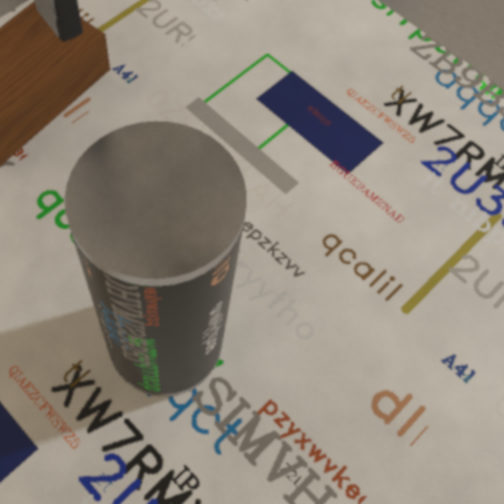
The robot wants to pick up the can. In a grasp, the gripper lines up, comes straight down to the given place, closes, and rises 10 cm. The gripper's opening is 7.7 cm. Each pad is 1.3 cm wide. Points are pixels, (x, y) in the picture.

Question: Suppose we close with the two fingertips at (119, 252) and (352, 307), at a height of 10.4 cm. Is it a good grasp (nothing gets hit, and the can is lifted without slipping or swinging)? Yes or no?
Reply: No
